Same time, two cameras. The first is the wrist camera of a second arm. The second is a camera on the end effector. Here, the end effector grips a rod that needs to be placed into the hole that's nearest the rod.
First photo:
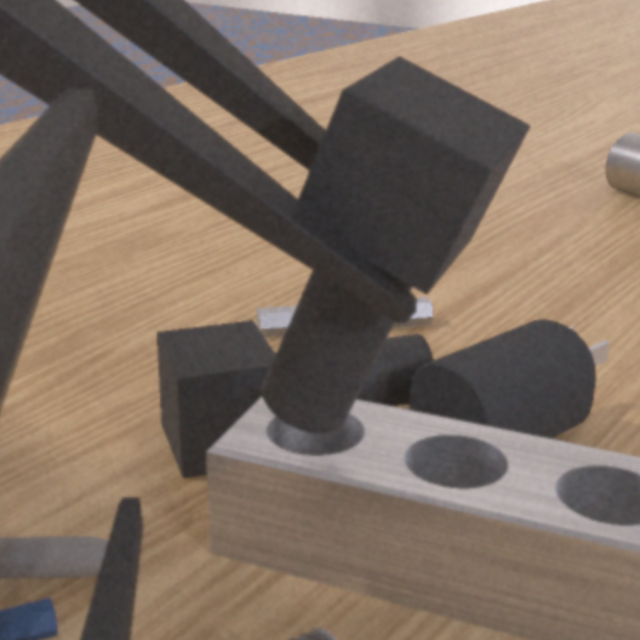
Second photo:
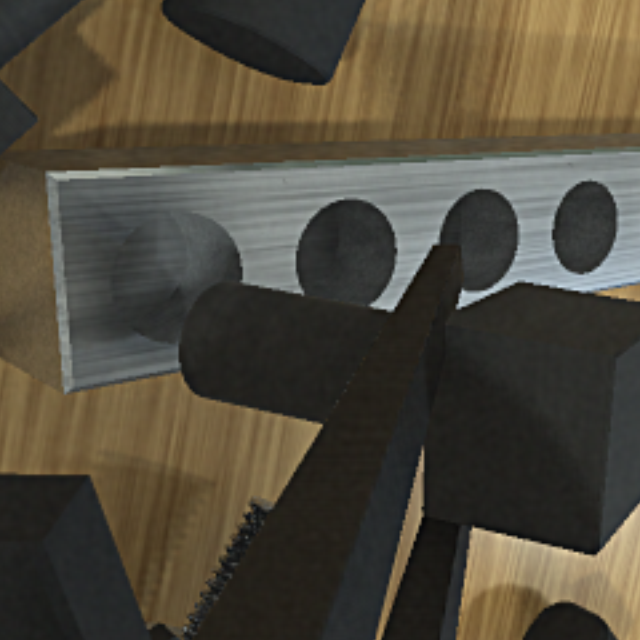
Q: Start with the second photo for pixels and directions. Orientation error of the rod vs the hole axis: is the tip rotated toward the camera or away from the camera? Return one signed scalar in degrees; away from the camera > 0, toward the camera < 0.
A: -20.7
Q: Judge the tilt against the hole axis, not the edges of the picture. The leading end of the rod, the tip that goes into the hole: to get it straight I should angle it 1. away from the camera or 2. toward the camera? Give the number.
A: 1
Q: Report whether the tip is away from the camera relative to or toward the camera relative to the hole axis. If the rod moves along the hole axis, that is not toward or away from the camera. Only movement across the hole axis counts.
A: away
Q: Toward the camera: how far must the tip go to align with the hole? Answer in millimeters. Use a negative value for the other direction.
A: 5
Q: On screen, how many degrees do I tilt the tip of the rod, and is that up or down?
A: 8.8°, up
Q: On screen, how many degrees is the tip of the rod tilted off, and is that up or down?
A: 8.8°, down
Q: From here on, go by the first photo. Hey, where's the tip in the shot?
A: (304, 401)
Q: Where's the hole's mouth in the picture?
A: (315, 430)
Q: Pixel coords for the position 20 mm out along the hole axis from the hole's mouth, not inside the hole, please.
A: (316, 354)
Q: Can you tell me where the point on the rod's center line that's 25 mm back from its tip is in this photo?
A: (344, 316)
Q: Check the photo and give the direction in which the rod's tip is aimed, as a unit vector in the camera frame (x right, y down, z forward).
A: [-0.35, 0.77, 0.53]
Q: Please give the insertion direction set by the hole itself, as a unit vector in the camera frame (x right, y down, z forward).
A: [-0.01, 0.92, 0.40]
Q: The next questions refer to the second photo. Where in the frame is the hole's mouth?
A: (179, 278)
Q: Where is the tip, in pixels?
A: (221, 340)
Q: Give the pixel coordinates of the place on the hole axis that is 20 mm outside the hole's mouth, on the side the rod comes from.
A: (240, 300)
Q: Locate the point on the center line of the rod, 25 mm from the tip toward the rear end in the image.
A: (349, 366)
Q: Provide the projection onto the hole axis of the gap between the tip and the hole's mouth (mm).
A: 12
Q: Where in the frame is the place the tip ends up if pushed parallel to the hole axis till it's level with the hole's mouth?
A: (186, 325)
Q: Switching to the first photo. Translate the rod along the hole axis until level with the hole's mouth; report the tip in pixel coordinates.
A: (304, 447)
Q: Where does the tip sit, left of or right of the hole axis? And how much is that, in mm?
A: 3 mm left
